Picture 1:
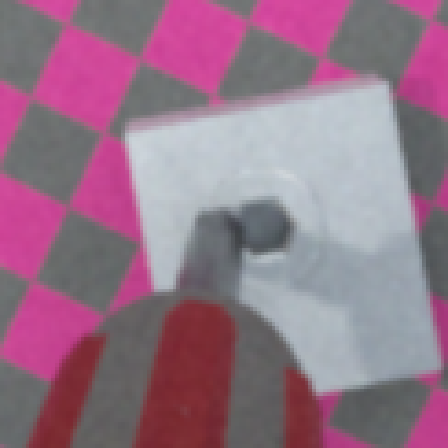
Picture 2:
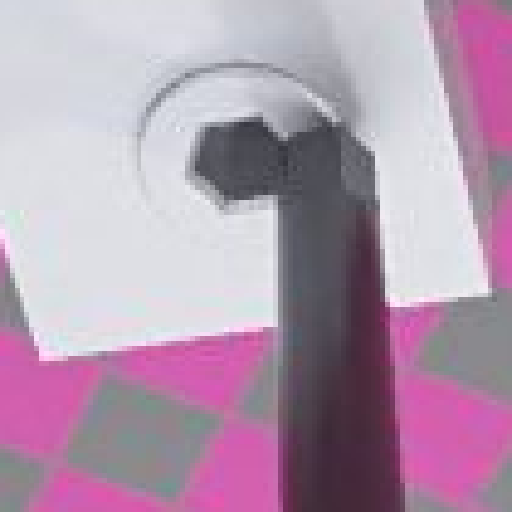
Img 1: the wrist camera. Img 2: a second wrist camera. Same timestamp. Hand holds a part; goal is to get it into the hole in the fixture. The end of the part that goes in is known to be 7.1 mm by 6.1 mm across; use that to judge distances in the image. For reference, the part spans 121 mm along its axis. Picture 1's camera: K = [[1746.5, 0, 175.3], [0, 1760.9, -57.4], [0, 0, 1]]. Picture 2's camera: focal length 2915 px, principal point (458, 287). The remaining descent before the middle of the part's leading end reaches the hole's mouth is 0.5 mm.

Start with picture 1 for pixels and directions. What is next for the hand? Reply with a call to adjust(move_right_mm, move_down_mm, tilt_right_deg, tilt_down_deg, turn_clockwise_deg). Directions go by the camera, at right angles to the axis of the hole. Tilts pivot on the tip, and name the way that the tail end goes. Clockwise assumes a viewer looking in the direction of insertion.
adjust(5.6, -0.4, 4, -5, 2)
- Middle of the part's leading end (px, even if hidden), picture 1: (217, 233)
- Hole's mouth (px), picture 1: (263, 229)
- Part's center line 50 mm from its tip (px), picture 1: (194, 368)
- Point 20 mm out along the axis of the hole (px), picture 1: (273, 259)
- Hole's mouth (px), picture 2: (243, 165)
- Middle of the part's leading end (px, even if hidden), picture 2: (325, 164)
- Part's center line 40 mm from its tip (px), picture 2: (341, 494)
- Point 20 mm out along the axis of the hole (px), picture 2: (220, 338)
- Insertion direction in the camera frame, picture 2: [0.01, -0.57, 0.82]
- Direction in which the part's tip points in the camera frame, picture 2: [-0.06, -0.50, 0.86]
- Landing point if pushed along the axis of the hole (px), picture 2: (325, 161)
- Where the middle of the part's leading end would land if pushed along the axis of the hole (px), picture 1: (217, 233)
